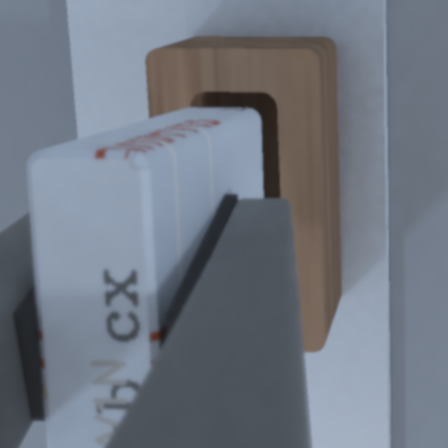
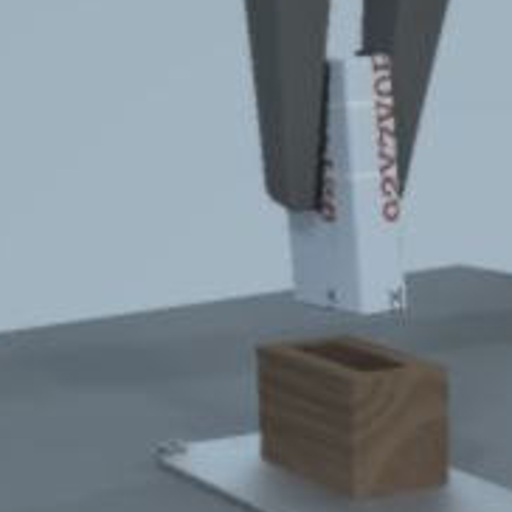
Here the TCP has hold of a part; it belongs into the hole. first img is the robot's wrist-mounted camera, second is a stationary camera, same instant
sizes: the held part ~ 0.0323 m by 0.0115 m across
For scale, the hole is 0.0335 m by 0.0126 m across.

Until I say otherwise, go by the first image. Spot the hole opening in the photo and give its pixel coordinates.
(238, 205)
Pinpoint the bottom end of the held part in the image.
(224, 225)
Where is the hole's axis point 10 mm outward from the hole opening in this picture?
(225, 220)
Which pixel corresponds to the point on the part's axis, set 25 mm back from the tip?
(176, 261)
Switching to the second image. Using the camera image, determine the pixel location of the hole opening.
(349, 356)
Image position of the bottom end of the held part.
(349, 306)
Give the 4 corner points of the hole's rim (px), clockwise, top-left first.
(289, 347), (337, 341), (412, 365), (363, 372)
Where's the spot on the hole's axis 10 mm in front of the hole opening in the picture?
(348, 312)
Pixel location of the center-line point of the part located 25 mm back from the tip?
(340, 192)
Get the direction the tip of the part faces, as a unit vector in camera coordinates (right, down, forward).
[0.05, 0.96, 0.29]
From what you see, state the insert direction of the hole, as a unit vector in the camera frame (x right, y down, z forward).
[0.00, 0.95, 0.32]
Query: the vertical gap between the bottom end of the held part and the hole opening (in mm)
11.2
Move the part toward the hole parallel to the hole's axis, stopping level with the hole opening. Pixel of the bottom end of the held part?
(350, 356)
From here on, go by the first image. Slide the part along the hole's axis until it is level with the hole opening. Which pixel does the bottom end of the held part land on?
(238, 208)
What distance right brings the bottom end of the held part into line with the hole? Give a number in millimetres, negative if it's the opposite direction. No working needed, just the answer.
0.0
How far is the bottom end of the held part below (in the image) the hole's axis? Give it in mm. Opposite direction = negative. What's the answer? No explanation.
0.4
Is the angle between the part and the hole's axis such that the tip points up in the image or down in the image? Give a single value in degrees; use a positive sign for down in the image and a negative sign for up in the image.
3
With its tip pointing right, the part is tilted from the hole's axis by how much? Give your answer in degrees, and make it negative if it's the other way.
2
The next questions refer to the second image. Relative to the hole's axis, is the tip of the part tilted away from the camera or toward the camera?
Toward
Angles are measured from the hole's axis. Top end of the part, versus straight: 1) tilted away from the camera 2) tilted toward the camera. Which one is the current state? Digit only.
1
